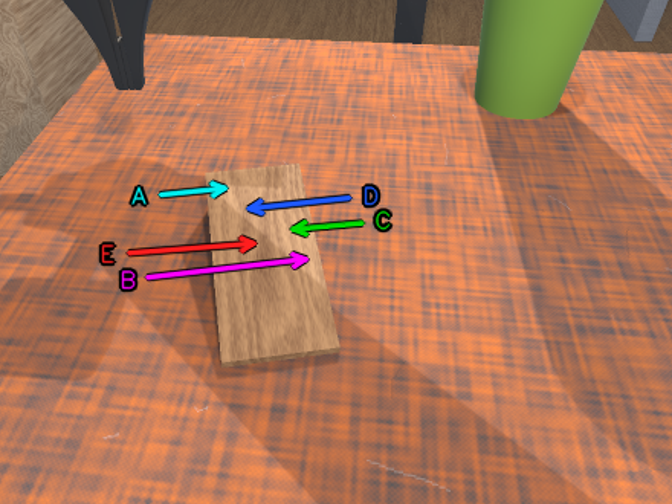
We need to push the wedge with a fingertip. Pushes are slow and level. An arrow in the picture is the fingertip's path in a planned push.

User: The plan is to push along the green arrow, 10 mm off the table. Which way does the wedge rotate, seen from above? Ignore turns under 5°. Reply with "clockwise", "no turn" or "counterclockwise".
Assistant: no turn
